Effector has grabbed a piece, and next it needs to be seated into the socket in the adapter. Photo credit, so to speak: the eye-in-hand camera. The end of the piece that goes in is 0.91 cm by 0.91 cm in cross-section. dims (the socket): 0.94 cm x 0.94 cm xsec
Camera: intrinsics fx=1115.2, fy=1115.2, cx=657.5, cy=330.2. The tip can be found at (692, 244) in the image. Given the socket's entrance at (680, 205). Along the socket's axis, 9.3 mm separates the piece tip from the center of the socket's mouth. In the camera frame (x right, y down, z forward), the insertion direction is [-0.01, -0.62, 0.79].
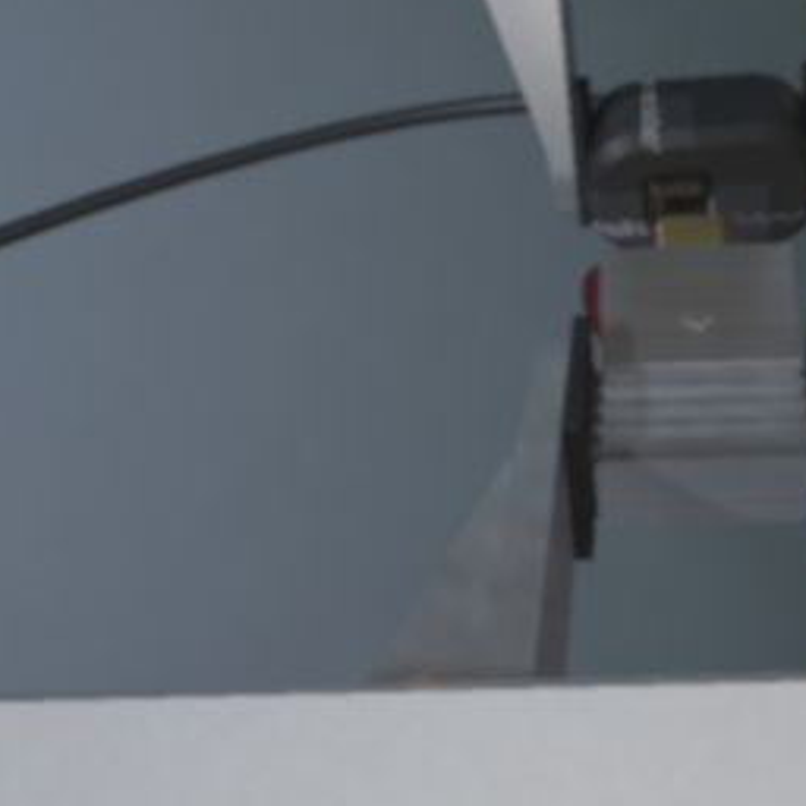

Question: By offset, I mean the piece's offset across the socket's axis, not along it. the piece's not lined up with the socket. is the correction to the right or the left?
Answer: to the left

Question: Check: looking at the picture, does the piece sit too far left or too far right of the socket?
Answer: Too far right

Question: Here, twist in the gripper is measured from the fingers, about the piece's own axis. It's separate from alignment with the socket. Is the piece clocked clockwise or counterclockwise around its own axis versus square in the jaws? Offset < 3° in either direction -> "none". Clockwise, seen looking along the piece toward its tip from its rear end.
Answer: none

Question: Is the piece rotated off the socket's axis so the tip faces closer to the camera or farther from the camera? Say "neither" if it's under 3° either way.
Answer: neither

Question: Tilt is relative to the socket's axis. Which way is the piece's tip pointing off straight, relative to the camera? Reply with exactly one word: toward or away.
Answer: away

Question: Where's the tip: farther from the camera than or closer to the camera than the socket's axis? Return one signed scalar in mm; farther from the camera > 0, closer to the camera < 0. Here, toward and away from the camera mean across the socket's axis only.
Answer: 0.4

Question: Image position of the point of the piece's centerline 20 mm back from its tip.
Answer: (698, 335)

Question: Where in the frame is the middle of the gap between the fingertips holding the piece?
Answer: (700, 375)

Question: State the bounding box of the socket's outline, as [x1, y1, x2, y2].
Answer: [643, 172, 715, 236]

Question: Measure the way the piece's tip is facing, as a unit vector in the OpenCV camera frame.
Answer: [-0.01, -0.59, 0.81]

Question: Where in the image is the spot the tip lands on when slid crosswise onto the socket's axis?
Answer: (682, 242)

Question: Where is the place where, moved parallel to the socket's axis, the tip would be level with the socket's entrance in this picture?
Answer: (690, 206)

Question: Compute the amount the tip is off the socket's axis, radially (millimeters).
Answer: 1.4
